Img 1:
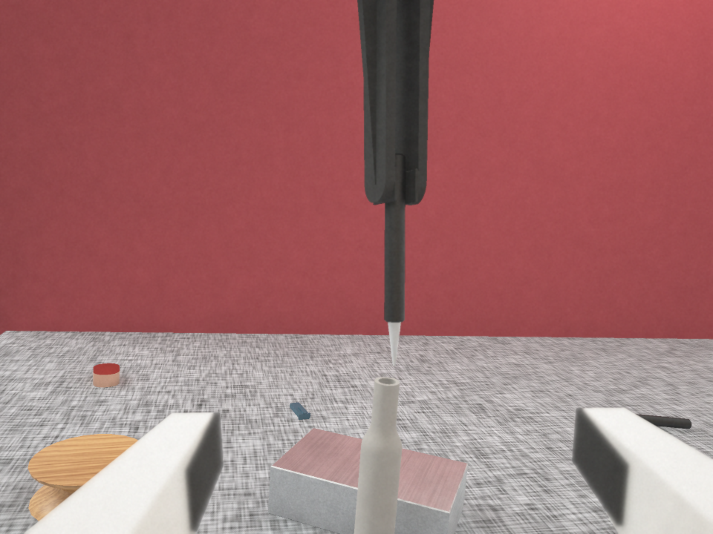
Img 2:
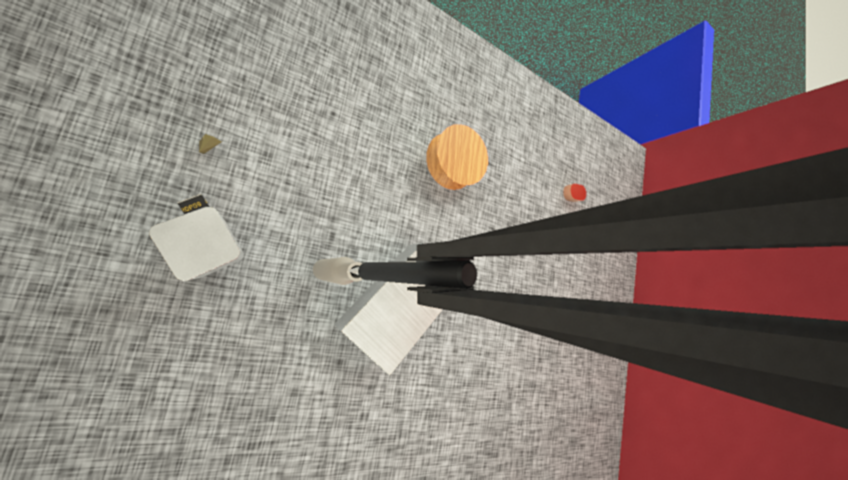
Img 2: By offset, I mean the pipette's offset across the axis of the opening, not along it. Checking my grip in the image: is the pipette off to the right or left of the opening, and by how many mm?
Left, 7 mm

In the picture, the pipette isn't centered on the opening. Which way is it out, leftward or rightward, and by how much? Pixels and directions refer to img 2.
Leftward, 7 mm

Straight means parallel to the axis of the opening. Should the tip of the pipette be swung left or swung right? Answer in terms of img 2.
It should be swung right.

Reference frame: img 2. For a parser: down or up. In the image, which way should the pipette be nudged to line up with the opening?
down
